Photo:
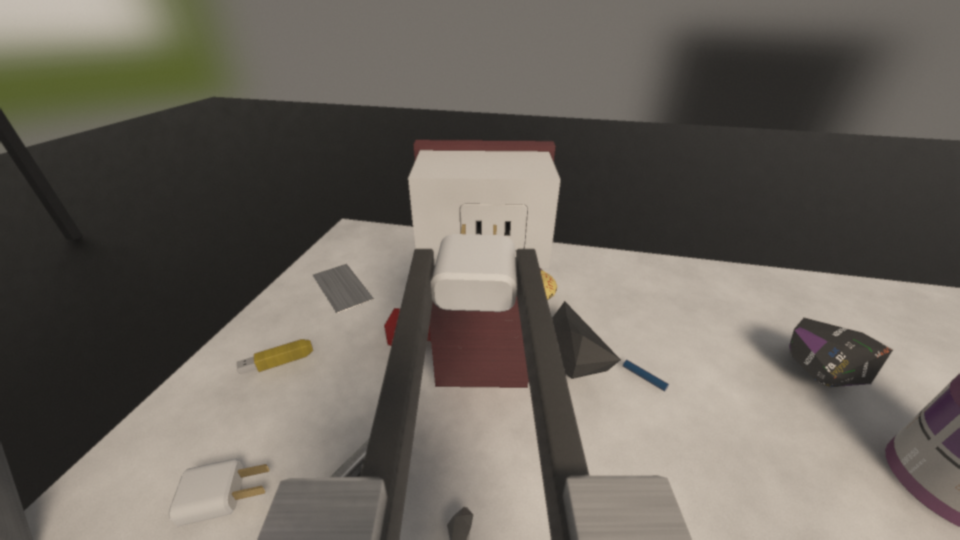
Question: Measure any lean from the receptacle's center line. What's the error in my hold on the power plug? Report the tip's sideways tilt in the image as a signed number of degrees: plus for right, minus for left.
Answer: 2°

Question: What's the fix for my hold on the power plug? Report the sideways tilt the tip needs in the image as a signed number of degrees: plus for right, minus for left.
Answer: -2°

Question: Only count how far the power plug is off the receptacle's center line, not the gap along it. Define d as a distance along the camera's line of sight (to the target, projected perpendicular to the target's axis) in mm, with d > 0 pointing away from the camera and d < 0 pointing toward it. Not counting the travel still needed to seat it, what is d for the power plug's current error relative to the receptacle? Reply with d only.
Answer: -4.3

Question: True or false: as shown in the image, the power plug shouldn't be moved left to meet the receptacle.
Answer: True
